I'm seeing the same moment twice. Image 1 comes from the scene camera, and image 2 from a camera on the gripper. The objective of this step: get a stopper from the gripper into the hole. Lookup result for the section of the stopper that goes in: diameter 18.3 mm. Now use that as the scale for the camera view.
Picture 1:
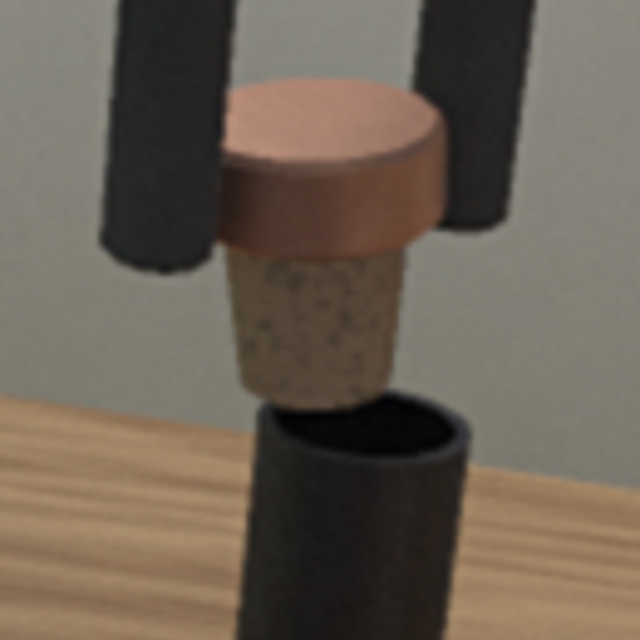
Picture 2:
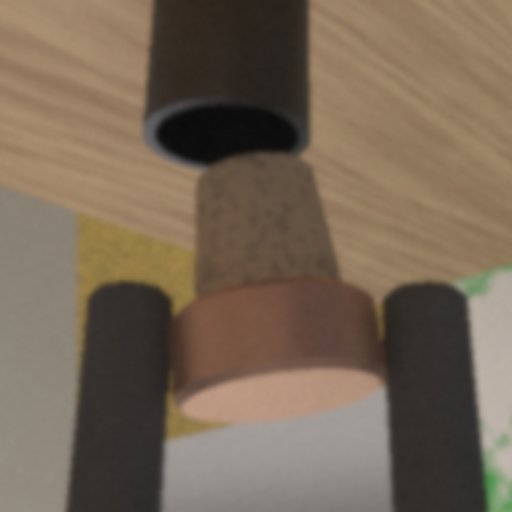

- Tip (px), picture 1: (315, 376)
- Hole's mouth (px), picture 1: (364, 422)
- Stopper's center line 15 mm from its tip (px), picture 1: (315, 240)
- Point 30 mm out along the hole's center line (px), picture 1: (396, 141)
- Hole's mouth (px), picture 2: (226, 137)
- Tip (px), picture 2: (255, 180)
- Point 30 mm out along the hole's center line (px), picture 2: (219, 372)
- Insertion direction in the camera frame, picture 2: [0.01, -0.86, 0.52]
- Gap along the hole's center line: 4.1 mm
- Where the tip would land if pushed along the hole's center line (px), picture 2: (255, 152)
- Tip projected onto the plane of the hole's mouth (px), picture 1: (311, 412)
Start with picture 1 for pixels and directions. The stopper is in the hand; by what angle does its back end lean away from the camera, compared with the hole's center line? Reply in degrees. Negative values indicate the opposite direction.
-5
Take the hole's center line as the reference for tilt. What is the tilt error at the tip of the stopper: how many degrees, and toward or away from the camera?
5° away from the camera
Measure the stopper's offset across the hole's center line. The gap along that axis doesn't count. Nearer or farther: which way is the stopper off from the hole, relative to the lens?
Farther
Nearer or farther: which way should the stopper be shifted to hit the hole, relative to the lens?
Nearer
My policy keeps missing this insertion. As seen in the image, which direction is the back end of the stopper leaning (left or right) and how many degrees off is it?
Left, 6 degrees
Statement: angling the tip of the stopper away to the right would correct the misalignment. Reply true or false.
false
